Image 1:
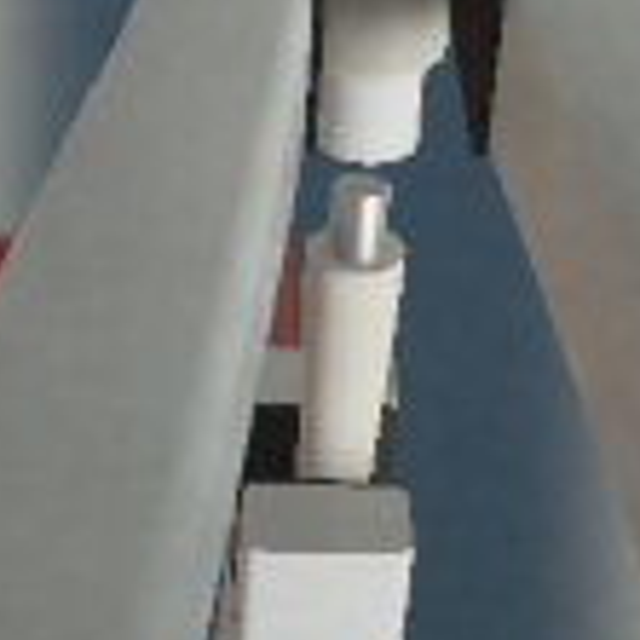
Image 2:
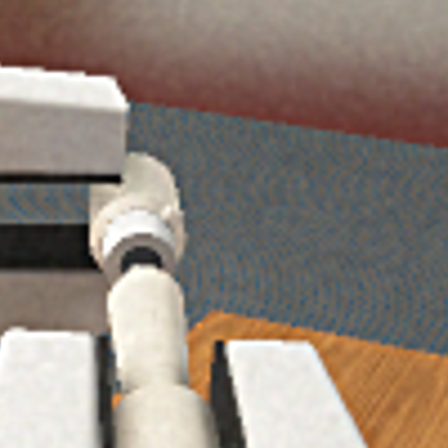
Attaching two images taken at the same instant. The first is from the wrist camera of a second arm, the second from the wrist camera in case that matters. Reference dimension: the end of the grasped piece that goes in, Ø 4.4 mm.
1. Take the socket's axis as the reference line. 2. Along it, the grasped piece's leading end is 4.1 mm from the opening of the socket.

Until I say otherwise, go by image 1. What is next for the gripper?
It's lined up and straight, so guide it straight in.
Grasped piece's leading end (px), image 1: (360, 185)
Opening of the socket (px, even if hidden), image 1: (364, 138)
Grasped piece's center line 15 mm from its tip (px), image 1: (346, 345)
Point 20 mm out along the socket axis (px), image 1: (345, 354)
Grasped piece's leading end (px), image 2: (143, 281)
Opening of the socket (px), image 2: (141, 266)
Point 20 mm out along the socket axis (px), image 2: (150, 346)
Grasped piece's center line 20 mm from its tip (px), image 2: (153, 365)
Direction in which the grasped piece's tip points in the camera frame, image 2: [0.10, -0.30, 0.95]
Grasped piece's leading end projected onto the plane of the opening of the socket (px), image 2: (141, 266)
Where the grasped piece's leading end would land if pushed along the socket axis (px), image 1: (364, 138)
